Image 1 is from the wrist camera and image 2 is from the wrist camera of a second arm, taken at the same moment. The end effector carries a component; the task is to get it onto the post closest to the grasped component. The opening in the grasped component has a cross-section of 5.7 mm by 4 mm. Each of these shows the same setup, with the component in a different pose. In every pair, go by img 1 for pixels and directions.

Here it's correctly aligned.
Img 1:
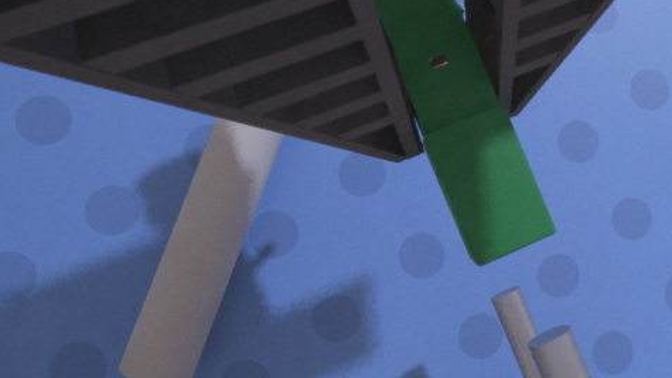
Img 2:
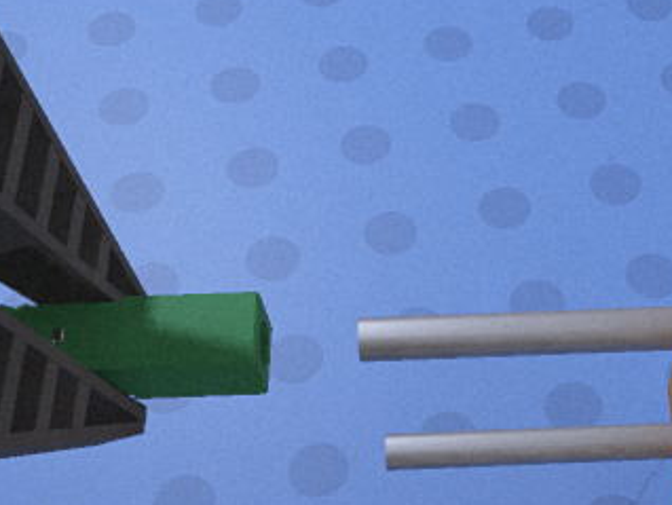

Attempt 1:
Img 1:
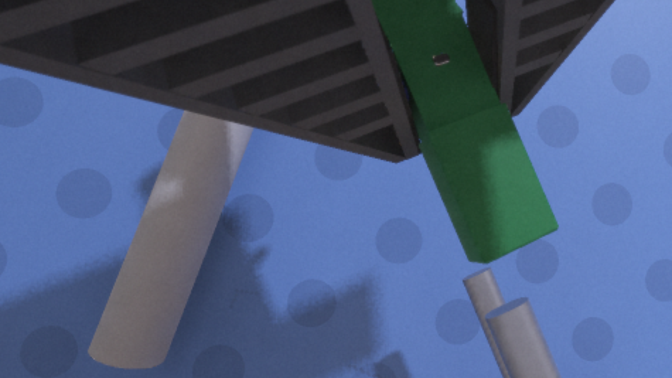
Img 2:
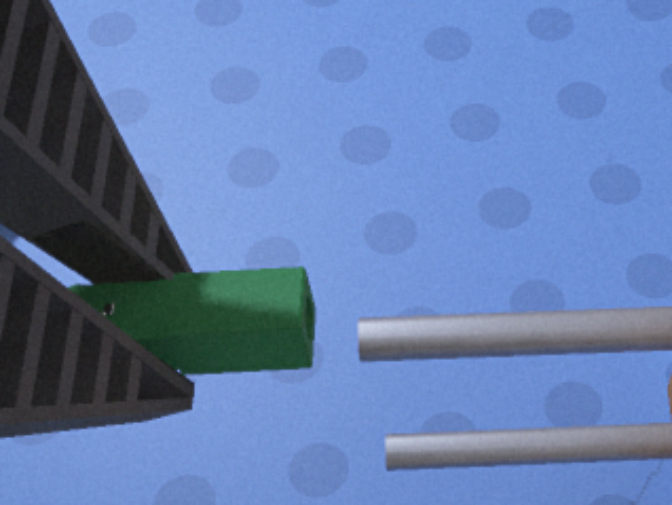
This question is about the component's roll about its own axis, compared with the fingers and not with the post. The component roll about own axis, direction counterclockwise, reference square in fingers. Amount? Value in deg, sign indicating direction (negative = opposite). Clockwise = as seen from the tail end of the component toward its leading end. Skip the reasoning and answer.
8

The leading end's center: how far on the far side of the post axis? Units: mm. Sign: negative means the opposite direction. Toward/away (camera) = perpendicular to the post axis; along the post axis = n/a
0.5

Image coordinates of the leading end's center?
(513, 246)

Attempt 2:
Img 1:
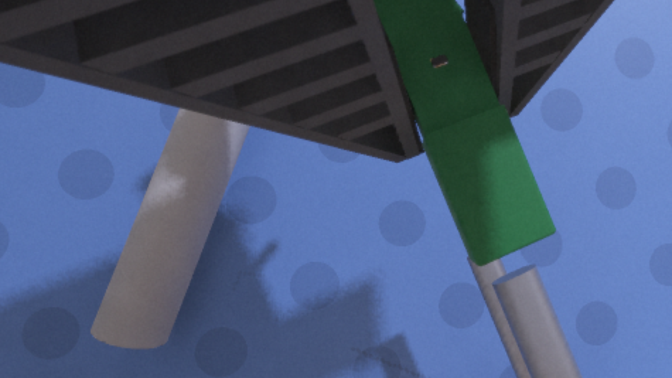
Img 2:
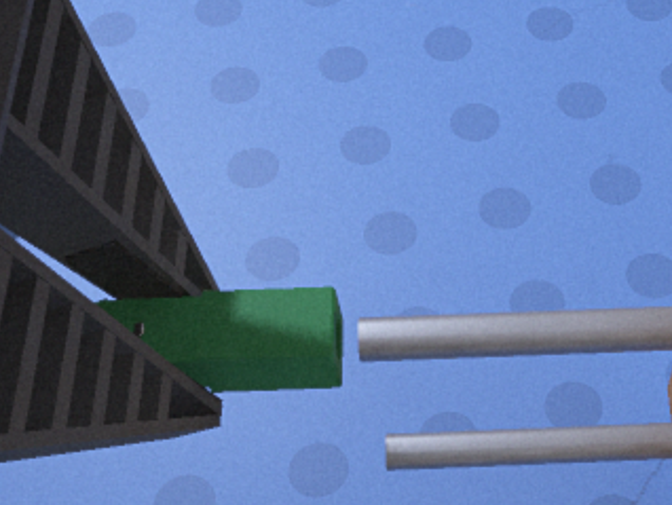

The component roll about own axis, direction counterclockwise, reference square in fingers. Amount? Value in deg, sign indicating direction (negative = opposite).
1

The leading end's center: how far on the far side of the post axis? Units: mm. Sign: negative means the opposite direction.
1.4

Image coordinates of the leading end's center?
(512, 247)

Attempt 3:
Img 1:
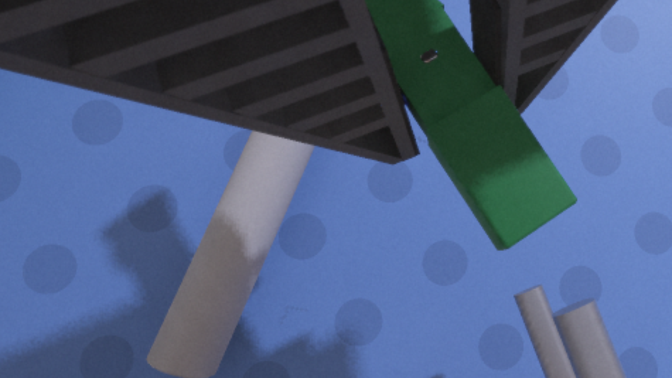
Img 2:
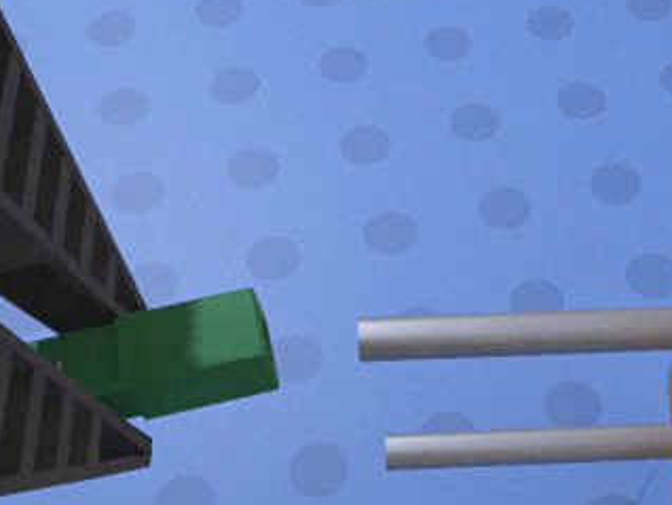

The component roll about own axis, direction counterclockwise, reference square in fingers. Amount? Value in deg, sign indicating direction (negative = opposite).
0

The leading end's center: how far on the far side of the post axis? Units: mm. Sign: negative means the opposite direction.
-3.0

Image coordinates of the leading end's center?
(536, 227)
